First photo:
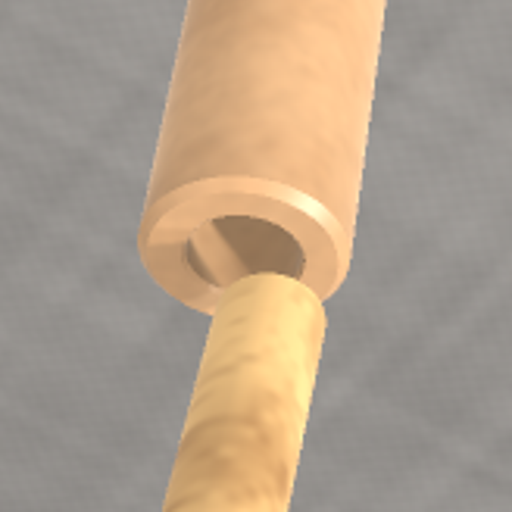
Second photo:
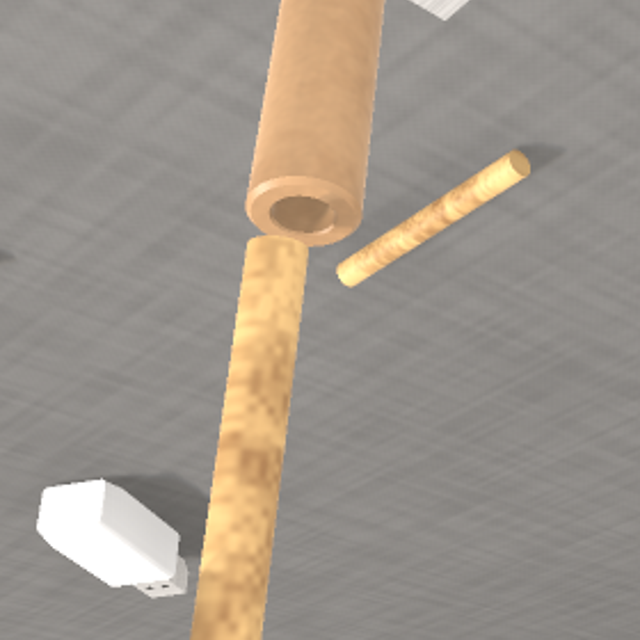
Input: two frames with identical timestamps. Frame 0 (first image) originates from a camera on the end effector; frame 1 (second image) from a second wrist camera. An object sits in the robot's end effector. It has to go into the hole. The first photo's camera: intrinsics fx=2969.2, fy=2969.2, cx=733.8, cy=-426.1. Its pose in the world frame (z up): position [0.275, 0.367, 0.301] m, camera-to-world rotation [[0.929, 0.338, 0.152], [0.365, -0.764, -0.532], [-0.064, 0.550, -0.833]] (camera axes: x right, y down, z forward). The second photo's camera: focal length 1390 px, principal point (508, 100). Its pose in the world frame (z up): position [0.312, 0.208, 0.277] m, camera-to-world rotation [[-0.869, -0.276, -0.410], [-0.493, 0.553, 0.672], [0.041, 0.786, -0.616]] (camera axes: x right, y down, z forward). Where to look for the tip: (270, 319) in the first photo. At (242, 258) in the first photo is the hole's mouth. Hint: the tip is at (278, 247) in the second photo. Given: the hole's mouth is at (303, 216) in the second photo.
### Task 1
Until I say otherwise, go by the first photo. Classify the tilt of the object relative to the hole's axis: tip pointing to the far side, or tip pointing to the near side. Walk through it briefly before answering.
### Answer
If it were straight, the object would be seen about 50° from end-on
It's seen about 38° from end-on
Its back end leans 50 - 38 = 12° to the near side, so its tip points to the far side
Answer: far side
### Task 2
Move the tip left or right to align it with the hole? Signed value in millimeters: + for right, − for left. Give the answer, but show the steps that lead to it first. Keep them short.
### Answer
Tip at (270, 319), hole at (242, 258)
Gap along the axis ≈ 2.8 mm
Pushed straight in, it lands at (279, 260)
Its miss has a component of 36.8 px right
Scale that way ≈ 27.32 px/mm
Offset = 36.8 / 27.32 = 1.3 mm
Answer: -1.3
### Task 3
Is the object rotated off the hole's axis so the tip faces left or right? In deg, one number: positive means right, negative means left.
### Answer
3
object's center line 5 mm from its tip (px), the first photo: (249, 408)
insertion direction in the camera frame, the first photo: [0.00, -0.58, 0.81]
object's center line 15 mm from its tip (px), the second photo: (247, 477)
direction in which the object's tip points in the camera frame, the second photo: [0.05, -0.88, 0.47]
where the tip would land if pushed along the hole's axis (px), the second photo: (283, 213)
